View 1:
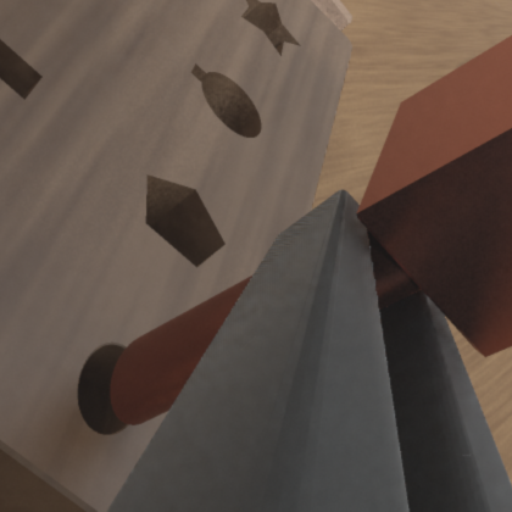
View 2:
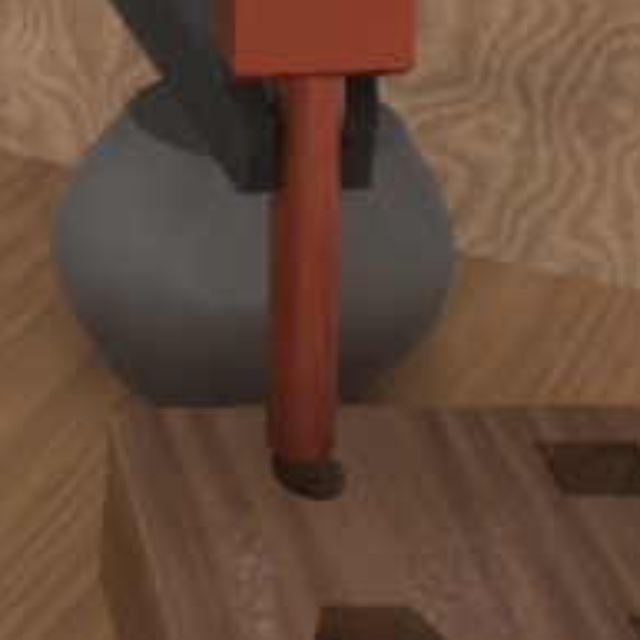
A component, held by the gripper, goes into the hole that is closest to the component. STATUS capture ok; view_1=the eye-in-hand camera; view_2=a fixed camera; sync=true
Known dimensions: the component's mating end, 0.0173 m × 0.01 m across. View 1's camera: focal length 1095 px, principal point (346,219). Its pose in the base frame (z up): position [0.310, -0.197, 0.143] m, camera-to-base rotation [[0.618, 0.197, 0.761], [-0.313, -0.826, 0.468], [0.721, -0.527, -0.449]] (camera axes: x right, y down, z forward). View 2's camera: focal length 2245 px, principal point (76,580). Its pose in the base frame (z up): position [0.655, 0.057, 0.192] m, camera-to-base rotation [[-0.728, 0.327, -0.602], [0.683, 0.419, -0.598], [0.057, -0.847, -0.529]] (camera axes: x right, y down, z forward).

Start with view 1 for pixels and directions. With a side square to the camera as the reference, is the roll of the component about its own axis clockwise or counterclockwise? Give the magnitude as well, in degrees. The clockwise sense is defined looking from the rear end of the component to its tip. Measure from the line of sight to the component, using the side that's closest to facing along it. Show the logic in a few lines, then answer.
Across its tip, its midline runs from (120,356) to (165,399)
Square to the camera, that would run from (128,349) to (157,407)
So it's rolled about 27° counterclockwise
So: 27° counterclockwise

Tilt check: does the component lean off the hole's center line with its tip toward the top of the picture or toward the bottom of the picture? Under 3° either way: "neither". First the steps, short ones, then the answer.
Tip at (143,378)
50 mm back along its center line: (395,248)
If it were straight, that would be at (387,200)
The difference has a component of 42.2 px toward the bottom of the picture
At about 7.81 px/mm, that's 42.2 / 7.81 = 5.4 mm
Its rear end leans asin(5.4 / 50) = 6° that way, so its tip points toward the top of the picture
So: Up

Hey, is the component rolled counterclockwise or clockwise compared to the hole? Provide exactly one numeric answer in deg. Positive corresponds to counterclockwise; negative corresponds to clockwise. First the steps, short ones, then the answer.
Across its tip, its midline runs from (120,356) to (165,399)
Matched to the hole, that would run from (119,357) to (166,398)
So it's rolled about 2° clockwise
So: -2

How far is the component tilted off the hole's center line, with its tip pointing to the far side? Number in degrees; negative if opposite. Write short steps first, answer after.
Tip at (143,378)
50 mm back along its center line: (395,248)
If it were straight, that would be at (387,200)
The difference has a component of 17.6 px to the near side
At about 3.29 px/mm, that's 17.6 / 3.29 = 5.3 mm
Its rear end leans asin(5.3 / 50) = 6° that way, so its tip points to the far side
So: 6

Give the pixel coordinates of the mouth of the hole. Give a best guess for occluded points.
(111,387)

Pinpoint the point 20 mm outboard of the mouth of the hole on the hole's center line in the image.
(197,323)

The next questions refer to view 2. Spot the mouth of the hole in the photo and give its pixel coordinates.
(308,470)

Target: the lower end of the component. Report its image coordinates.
(299,440)

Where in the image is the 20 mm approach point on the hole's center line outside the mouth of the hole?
(323,350)

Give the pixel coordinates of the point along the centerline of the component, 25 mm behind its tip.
(303,278)

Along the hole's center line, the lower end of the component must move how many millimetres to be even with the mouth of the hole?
5.2 mm

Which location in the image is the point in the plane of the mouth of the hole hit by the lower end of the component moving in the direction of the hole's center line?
(295,470)

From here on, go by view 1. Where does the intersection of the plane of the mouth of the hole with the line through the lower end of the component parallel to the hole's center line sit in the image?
(121,394)

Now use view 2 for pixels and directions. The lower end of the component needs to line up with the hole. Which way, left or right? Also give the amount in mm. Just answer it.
1.9 mm right

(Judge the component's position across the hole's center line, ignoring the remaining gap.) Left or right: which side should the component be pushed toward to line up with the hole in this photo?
right

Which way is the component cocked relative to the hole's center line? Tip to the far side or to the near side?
Near side

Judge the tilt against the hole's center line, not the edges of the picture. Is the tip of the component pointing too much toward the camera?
Yes
